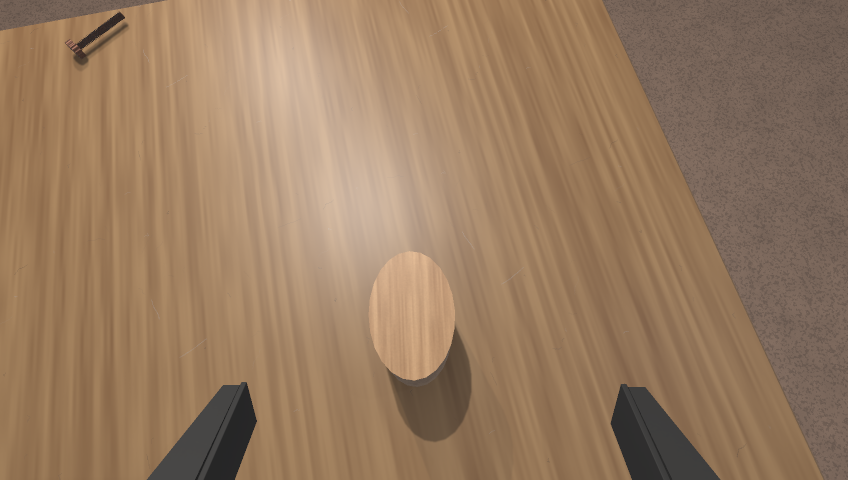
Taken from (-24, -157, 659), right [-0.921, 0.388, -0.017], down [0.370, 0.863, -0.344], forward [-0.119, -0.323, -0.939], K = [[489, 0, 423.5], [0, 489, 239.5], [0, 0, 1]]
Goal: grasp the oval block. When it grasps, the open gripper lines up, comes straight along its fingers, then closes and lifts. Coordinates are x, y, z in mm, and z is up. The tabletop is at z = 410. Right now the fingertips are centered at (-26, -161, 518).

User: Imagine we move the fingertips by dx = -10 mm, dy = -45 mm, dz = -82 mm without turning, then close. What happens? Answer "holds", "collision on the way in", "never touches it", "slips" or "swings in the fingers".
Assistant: holds

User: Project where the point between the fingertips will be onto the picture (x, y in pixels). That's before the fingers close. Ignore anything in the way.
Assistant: (415, 304)
